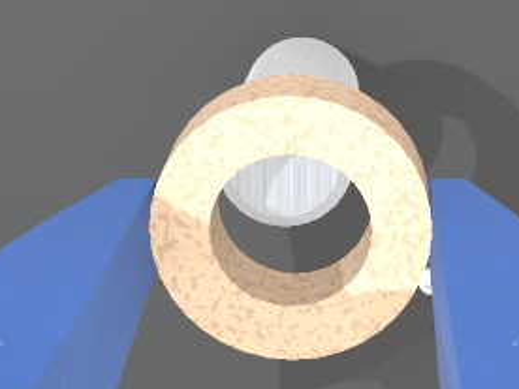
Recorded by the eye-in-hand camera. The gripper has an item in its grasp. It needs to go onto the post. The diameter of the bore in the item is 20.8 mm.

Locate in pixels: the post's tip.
[283, 163]

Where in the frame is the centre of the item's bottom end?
[295, 201]

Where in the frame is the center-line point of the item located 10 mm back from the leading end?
[290, 231]

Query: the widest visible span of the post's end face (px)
112 px

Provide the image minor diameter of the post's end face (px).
108 px

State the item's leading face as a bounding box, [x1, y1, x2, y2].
[162, 75, 427, 323]

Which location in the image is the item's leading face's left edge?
[164, 172]

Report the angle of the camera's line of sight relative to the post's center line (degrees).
16 deg

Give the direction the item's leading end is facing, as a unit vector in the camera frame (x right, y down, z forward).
[0.00, -0.23, 0.97]

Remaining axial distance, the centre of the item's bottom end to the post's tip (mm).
7.7 mm

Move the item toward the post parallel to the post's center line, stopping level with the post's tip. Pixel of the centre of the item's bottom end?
[298, 185]

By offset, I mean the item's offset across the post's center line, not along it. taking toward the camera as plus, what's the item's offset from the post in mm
-2.7 mm

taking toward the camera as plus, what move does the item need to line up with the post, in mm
+2.7 mm

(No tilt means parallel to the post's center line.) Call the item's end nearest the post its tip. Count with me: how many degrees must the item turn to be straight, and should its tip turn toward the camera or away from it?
4 degrees, away from the camera.

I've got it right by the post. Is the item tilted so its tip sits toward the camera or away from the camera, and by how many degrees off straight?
Tip toward the camera, 4°
